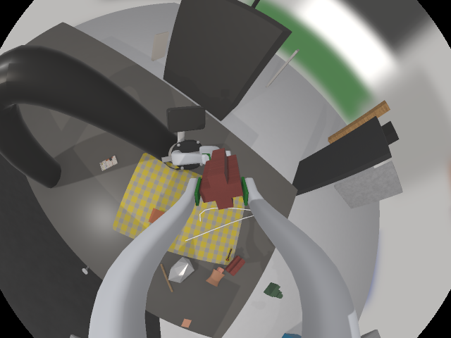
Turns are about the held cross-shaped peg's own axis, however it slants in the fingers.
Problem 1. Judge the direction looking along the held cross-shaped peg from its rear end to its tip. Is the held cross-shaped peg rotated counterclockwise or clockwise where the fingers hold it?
counterclockwise
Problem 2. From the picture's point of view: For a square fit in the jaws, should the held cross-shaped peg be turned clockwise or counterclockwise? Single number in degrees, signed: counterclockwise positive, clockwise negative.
-14
